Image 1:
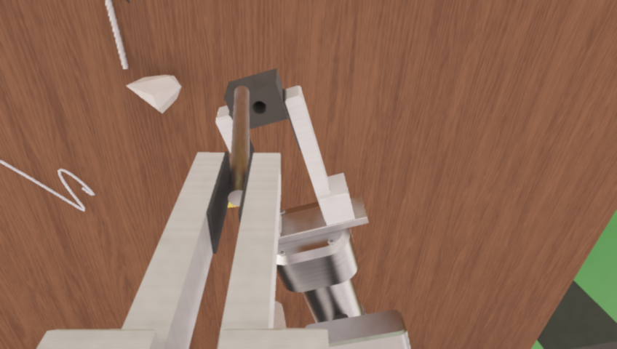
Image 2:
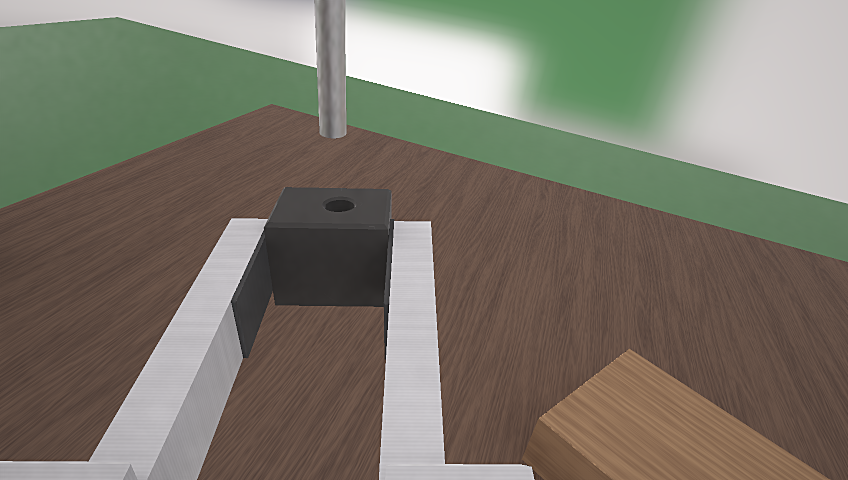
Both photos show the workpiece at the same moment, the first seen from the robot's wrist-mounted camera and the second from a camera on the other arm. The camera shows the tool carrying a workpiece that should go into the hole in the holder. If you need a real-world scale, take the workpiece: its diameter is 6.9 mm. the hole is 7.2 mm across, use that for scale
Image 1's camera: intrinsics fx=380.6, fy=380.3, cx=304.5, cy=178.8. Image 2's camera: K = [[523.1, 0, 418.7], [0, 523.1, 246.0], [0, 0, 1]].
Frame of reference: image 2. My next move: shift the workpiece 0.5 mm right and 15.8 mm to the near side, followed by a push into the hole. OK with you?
Not yet. Tilt the workpiece's tail end 5° to the far side, pivoting on its tip. Then make that move, and guide it straight in.

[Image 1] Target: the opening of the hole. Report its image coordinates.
[259, 108]

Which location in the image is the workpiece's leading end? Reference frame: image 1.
[241, 92]

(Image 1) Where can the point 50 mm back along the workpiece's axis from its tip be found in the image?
[240, 152]

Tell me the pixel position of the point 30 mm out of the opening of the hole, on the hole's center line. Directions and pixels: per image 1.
[256, 135]

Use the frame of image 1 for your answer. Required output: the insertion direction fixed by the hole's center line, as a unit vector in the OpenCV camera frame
[-0.05, -0.58, 0.81]

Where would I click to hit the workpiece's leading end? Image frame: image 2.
[333, 132]

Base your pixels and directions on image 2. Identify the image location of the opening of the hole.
[339, 204]

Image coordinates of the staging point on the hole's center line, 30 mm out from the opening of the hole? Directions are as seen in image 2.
[332, 79]

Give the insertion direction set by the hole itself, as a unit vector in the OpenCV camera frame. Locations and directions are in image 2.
[-0.03, 0.86, 0.52]

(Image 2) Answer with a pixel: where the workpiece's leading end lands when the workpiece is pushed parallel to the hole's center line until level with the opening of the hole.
[335, 178]

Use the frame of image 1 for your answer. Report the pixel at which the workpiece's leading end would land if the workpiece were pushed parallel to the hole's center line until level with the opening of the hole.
[244, 82]

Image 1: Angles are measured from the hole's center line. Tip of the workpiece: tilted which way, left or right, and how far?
4° to the left

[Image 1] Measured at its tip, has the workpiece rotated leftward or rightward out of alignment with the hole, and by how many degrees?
Leftward, 4°
